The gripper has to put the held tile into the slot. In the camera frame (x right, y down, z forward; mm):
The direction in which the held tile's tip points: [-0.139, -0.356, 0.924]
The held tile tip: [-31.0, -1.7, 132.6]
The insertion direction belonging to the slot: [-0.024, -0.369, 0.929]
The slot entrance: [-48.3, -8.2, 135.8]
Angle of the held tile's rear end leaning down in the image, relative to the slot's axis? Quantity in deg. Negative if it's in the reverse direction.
-1
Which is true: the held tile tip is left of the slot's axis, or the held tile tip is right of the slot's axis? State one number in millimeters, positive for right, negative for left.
17.2
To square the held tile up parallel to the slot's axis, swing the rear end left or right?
Left
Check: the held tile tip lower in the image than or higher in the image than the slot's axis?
Lower
